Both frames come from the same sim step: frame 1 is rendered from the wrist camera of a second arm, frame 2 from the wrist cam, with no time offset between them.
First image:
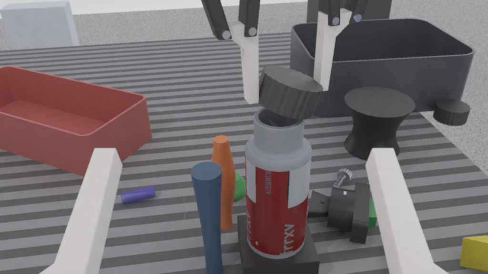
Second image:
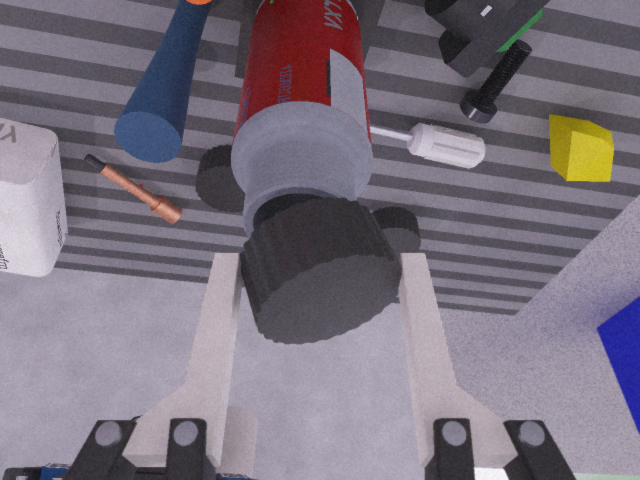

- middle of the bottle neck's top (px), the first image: (279, 116)
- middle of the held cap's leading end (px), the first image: (283, 104)
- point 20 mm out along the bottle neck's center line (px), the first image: (279, 88)
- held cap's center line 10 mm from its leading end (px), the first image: (288, 90)
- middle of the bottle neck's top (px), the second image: (300, 226)
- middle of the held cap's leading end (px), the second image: (309, 248)
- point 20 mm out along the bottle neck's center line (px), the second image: (298, 284)
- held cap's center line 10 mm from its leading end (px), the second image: (321, 277)
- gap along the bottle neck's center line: 8 mm
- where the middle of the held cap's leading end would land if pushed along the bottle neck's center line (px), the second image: (310, 226)
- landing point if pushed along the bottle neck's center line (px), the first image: (283, 115)
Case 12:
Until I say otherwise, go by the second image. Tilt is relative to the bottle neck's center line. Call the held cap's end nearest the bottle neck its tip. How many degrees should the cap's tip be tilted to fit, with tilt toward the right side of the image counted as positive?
19°
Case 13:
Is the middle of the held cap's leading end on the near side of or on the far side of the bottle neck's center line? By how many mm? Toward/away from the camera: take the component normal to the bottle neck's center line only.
0 mm
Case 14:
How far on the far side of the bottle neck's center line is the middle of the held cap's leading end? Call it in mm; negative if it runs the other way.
0
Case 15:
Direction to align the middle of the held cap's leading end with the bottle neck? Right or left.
left
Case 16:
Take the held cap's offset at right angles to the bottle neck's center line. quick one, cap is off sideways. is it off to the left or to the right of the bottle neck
to the right
